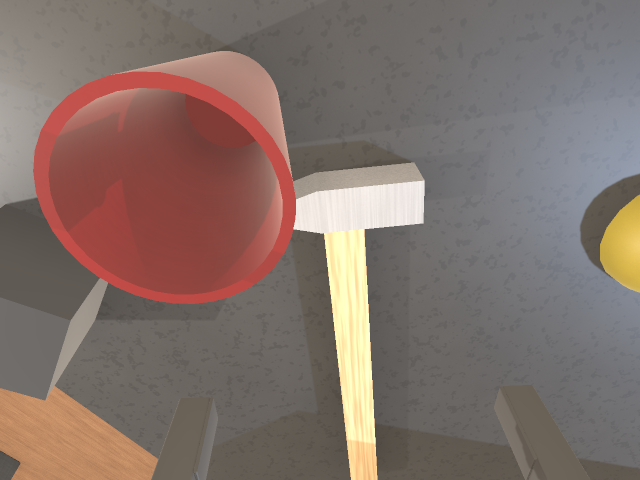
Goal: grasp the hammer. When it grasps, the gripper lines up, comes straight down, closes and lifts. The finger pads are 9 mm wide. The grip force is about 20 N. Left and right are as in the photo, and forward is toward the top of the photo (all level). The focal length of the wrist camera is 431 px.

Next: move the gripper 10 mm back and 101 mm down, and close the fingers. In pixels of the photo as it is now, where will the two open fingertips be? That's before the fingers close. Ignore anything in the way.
[254, 246] and [415, 240]

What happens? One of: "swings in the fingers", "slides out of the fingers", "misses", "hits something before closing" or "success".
misses

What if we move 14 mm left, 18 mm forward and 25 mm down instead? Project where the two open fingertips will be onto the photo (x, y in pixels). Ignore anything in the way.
[177, 300] and [433, 291]

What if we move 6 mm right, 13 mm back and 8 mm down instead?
[244, 412] and [496, 402]

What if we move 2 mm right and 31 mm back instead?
[233, 470] and [481, 460]

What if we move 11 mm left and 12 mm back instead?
[184, 436] and [451, 425]
